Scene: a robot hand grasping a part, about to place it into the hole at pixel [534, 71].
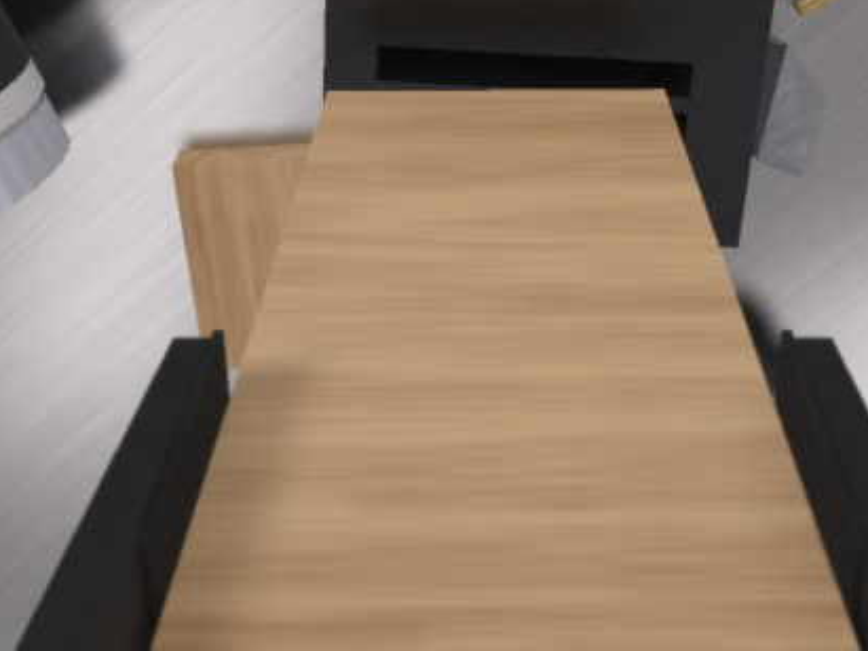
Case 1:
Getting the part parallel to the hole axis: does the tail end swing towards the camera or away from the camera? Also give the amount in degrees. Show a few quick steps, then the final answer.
If it were straight, the part would be seen about 30° from end-on
It's seen about 28° from end-on
Its tail end leans 30 - 28 = 2° towards the camera, so its tip points away from the camera
So: 2° away

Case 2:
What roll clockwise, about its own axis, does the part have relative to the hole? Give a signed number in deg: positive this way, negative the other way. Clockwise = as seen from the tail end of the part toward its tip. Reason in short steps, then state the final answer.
Across its tip, its midline runs from (328, 107) to (663, 105)
Matched to the hole, that would run from (328, 97) to (662, 115)
So it's rolled about 4° counterclockwise
So: -4

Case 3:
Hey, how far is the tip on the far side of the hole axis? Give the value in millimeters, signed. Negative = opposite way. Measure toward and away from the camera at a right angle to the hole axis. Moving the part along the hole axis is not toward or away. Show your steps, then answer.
Tip at (496, 106), hole at (534, 71)
Gap along the axis ≈ 13.4 mm
Pushed straight in, it lands at (496, 66)
Its miss has a component of 7.0 px towards the camera
Scale that way ≈ 5.21 px/mm
Offset = 7.0 / 5.21 = 1.3 mm
So: -1.3

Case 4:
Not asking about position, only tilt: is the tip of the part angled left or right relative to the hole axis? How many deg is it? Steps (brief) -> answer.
Tip at (496, 106)
50 mm back along its center line: (499, 313)
If it were straight, that would be at (494, 331)
The difference has a component of 5.2 px right
At about 8.67 px/mm, that's 5.2 / 8.67 = 0.6 mm
Its tail end leans asin(0.6 / 50) = 1° that way, so its tip points left
So: 1° left

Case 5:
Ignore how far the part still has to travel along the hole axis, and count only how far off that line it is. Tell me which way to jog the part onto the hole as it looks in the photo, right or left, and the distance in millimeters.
Right, 6.6 millimeters

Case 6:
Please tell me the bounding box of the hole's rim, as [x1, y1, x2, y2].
[376, 45, 694, 98]

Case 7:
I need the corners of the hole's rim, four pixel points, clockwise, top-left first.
(377, 45), (694, 63), (689, 98), (376, 80)

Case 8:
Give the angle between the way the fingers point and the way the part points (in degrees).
4
